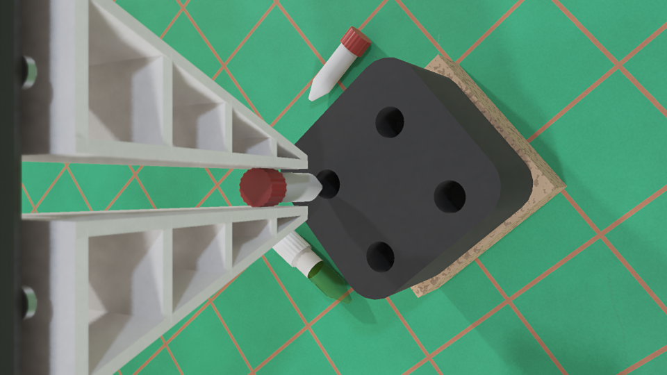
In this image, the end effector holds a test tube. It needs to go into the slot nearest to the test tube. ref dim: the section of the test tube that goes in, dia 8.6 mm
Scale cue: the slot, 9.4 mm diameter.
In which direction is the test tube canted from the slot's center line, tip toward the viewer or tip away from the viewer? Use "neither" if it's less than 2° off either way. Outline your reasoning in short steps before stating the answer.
If it were straight, the test tube would be seen about 32° from end-on
It's seen about 29° from end-on
Its rear end leans 32 - 29 = 3° toward the viewer, so its tip points away from the viewer
=> Away
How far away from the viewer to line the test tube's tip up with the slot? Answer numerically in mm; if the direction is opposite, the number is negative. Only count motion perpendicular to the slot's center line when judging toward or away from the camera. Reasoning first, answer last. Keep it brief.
Tip at (319, 187), slot at (327, 184)
Gap along the axis ≈ 1.4 mm
Pushed straight in, it lands at (321, 187)
Its miss has a component of 5.4 px away from the viewer
Scale that way ≈ 2.7 px/mm
Offset = 5.4 / 2.7 = 2.0 mm
=> -2.0
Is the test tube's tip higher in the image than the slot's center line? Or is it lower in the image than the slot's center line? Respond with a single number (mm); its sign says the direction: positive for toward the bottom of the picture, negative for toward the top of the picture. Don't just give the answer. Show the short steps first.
Tip at (319, 187), slot at (327, 184)
Gap along the axis ≈ 1.4 mm
Pushed straight in, it lands at (321, 187)
Its miss has a component of 2.6 px toward the bottom of the picture
Scale that way ≈ 3.16 px/mm
Offset = 2.6 / 3.16 = 0.8 mm
=> 0.8
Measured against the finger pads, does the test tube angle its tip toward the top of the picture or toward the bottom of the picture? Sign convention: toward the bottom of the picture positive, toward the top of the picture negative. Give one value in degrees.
0
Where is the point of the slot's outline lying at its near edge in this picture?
(339, 183)
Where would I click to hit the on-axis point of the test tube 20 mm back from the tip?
(285, 187)
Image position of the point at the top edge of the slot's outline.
(326, 169)
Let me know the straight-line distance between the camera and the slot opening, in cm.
19.1 cm
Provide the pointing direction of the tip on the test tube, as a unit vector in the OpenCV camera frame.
[0.47, 0.00, 0.88]
